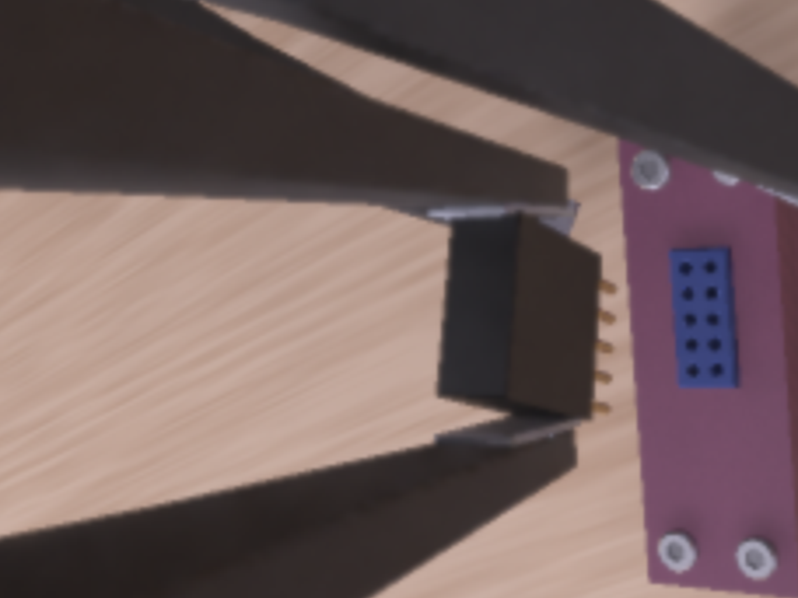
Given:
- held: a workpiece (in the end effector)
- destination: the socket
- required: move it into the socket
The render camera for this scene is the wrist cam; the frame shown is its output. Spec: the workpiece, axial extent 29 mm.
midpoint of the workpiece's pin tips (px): [594, 349]
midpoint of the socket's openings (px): [701, 318]
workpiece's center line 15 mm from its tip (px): [538, 327]
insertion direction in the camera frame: [0.54, -0.08, 0.84]
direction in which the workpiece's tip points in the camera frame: [0.45, 0.22, 0.87]
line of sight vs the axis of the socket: 26°
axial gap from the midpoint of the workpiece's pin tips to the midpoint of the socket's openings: 29.7 mm

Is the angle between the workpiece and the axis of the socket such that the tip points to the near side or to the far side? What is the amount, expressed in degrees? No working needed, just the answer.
10° to the far side

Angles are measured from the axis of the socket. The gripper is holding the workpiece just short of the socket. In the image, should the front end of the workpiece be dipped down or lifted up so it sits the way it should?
up

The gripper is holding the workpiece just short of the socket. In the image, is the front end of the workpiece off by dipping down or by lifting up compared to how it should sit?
down
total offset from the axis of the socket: 0.1 mm
